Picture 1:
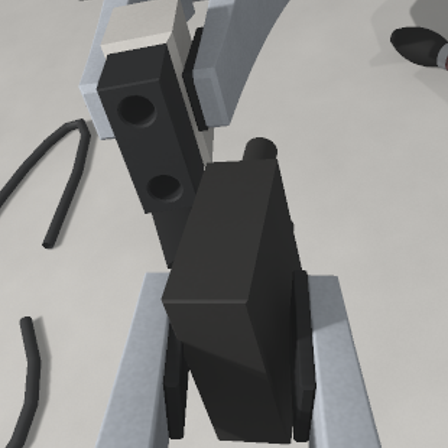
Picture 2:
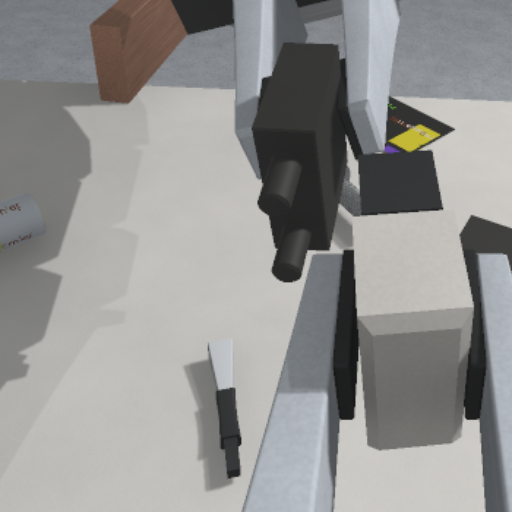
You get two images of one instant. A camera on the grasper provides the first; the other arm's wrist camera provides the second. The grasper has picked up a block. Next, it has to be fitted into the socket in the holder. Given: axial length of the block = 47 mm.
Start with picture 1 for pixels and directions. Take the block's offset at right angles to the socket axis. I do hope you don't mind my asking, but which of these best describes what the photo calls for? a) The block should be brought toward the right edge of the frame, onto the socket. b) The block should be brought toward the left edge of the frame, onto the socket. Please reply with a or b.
b

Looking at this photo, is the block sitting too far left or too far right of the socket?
It's sitting too far right.

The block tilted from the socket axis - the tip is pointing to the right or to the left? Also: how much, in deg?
9° right

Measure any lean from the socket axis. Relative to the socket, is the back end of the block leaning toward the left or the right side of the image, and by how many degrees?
Toward the left side, 9 degrees

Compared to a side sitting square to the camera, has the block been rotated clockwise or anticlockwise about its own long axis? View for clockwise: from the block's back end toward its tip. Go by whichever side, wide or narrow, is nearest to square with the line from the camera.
Anticlockwise

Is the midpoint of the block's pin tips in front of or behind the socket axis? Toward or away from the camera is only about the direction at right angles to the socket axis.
Behind

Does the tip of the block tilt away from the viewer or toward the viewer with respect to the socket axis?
Toward

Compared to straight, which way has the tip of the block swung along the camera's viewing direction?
Toward the camera

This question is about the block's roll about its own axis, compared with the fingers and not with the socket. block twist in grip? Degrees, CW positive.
-13°
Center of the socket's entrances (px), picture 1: (151, 151)
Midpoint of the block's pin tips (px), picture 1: (271, 187)
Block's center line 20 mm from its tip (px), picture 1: (256, 256)
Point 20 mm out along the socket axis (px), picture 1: (140, 215)
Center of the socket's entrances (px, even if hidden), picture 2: (396, 217)
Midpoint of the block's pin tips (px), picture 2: (279, 242)
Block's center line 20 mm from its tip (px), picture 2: (298, 176)
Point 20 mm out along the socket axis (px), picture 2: (388, 150)
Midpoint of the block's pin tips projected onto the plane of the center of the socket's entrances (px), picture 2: (278, 262)
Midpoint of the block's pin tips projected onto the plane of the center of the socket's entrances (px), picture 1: (270, 172)

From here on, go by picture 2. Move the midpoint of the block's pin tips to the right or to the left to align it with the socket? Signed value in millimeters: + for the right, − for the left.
23.3

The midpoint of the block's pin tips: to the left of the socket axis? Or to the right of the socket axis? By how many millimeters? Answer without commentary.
23.3 mm left
